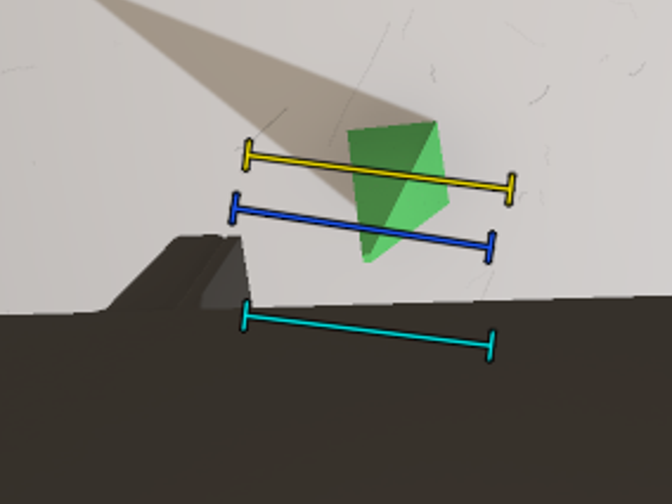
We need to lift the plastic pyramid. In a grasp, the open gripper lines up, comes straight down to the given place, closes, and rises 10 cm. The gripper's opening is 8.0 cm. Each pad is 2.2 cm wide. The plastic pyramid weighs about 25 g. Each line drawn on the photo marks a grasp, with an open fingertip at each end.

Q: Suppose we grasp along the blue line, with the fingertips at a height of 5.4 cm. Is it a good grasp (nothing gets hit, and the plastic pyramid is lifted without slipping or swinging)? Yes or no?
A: Yes
